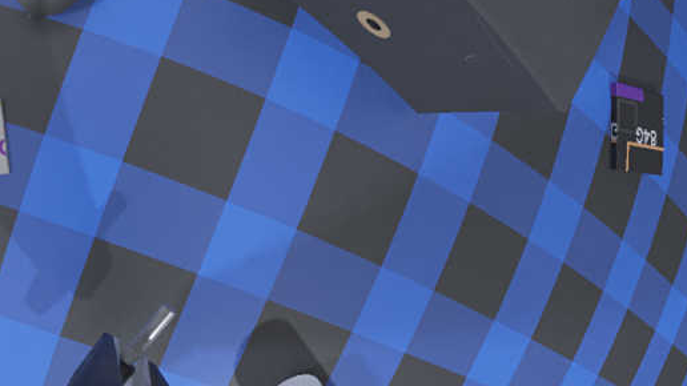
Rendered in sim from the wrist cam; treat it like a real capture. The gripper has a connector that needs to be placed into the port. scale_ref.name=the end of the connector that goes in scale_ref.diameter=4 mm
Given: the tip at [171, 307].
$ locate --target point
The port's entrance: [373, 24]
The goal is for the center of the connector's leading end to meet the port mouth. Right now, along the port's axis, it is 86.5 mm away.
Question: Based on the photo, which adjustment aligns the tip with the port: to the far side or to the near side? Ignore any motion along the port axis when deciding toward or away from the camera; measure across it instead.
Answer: near side

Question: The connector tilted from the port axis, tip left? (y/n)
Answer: no

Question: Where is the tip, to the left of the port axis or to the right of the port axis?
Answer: right

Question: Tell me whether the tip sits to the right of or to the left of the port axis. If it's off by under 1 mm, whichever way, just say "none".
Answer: right

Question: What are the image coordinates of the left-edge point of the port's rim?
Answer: [366, 19]

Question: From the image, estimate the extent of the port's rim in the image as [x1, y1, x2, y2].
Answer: [365, 18, 381, 30]

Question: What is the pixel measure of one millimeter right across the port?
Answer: 4.1

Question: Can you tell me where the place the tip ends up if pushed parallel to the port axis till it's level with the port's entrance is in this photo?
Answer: [375, 30]
